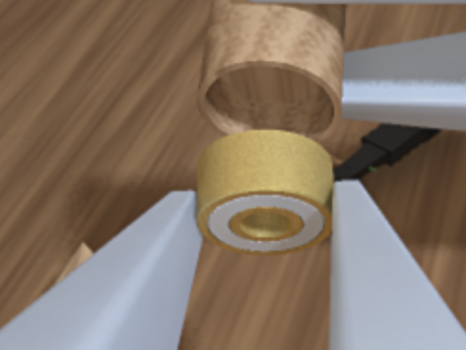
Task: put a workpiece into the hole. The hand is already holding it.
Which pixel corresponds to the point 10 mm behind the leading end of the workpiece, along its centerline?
(266, 221)

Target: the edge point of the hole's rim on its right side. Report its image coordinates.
(333, 116)

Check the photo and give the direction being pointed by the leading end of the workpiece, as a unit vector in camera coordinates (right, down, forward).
[-0.06, -0.90, 0.44]

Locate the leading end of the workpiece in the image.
(265, 168)

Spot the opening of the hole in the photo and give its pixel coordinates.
(269, 109)

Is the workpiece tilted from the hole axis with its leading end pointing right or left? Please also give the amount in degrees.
left, 4.8°

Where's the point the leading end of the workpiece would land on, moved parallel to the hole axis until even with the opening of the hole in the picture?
(271, 103)

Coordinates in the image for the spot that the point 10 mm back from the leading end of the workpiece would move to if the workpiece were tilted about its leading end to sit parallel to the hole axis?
(261, 220)
